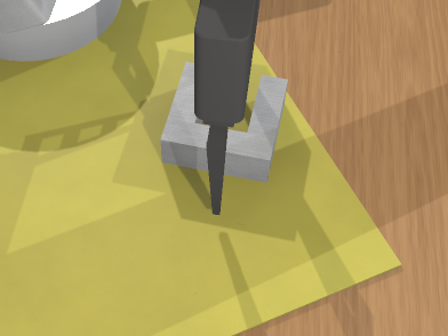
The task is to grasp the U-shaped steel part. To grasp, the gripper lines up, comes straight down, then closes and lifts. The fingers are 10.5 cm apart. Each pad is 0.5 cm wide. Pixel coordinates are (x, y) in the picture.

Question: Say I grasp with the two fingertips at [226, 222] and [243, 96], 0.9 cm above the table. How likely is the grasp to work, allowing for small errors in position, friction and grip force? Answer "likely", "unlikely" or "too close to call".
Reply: likely
